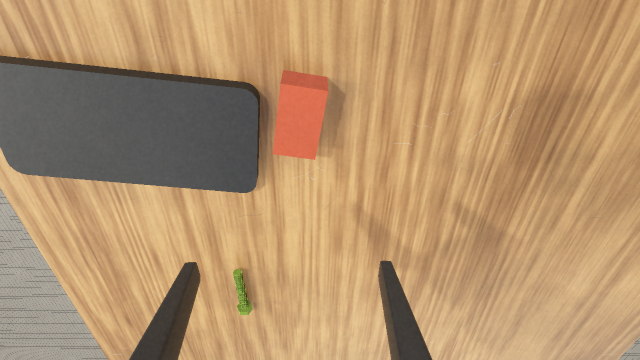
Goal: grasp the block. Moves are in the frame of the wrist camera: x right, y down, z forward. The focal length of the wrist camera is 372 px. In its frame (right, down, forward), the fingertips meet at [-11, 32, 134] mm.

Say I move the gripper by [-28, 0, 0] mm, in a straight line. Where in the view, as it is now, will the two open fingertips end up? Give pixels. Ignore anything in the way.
[121, 270] and [302, 268]

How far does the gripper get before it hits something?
All the way

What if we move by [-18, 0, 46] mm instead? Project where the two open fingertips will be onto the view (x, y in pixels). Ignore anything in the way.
[193, 246] and [327, 246]

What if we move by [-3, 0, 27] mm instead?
[213, 254] and [362, 253]

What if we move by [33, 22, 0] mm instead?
[289, 331] and [469, 329]

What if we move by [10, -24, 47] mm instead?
[249, 197] and [383, 197]

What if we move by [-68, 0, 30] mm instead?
[67, 253] and [215, 252]

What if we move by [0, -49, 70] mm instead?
[240, 149] and [358, 148]

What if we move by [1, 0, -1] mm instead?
[199, 270] and [380, 269]

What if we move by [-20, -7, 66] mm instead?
[201, 227] and [322, 226]
